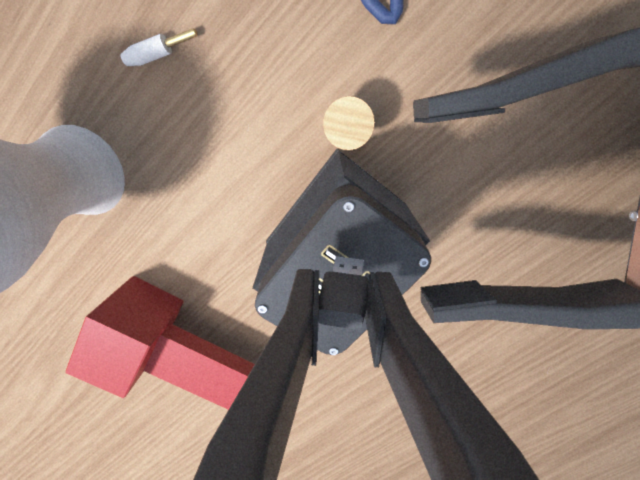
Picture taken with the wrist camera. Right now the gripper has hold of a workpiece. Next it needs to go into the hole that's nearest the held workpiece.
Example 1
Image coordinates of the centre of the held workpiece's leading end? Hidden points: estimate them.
[349, 261]
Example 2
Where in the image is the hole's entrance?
[336, 257]
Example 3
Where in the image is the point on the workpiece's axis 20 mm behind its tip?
[343, 296]
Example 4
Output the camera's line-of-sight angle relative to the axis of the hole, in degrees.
28
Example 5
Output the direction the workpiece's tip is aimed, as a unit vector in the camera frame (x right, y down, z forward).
[0.17, -0.61, 0.78]
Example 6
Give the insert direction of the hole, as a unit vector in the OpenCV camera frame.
[0.00, -0.43, 0.90]
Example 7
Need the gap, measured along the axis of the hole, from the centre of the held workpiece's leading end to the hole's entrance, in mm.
4.3
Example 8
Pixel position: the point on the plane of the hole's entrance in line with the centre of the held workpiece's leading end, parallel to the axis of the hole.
[348, 256]
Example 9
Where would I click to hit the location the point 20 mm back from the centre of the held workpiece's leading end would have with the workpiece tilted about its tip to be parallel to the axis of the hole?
[353, 287]
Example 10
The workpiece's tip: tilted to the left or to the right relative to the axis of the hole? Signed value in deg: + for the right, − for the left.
+11
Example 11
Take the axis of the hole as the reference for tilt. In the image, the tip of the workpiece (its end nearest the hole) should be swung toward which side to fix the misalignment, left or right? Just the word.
left
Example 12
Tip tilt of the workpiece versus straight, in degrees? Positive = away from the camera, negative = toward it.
-11°
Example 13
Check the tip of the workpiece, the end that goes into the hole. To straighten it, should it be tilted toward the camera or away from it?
Away from it
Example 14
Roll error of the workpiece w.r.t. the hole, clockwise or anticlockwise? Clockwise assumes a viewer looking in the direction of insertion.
Anticlockwise
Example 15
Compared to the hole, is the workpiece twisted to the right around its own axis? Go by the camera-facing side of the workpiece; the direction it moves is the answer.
No
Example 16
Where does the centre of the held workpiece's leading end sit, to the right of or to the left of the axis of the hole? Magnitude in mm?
5.1 mm right
